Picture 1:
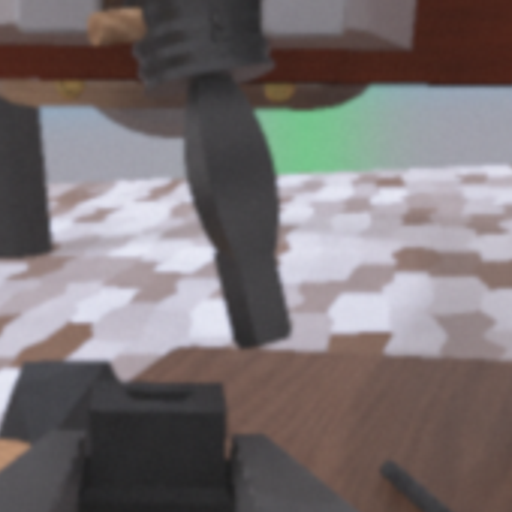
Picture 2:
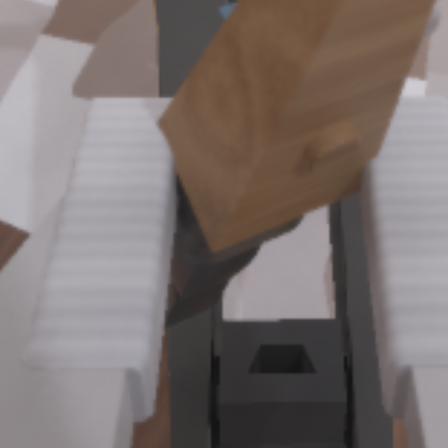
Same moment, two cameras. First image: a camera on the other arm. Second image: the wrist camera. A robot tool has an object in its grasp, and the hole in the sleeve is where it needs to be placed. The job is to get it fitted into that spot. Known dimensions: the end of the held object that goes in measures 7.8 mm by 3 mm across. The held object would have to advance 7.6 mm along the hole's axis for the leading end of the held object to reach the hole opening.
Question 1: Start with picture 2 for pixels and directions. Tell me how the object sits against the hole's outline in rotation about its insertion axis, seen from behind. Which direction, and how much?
Counterclockwise, 29 degrees

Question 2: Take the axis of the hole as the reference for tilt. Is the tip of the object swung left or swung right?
It's swung left.

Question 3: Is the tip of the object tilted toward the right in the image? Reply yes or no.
no

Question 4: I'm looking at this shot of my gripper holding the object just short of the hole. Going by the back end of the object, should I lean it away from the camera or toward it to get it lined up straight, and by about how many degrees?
Away from the camera, 15°

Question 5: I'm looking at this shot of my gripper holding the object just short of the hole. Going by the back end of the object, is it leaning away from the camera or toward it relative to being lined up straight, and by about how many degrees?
Toward the camera, 15°

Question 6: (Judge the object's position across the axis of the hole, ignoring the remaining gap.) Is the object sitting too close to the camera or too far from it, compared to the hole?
Too far

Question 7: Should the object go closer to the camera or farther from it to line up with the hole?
Closer

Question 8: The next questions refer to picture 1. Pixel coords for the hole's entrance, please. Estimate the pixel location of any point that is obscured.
(158, 396)

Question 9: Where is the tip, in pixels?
(269, 343)

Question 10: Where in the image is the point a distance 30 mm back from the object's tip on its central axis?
(211, 87)

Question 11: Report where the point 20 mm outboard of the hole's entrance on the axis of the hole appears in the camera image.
(161, 233)

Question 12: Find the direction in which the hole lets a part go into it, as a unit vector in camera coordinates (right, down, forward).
[-0.01, 0.93, 0.37]

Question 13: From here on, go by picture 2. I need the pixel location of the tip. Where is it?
(182, 309)

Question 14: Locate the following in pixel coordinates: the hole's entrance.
(281, 359)

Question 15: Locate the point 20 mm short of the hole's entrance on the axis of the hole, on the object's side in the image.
(283, 264)

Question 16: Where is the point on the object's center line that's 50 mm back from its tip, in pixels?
(284, 112)

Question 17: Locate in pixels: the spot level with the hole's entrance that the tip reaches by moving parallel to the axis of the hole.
(185, 343)

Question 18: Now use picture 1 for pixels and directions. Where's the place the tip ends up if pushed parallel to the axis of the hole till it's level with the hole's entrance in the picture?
(265, 403)
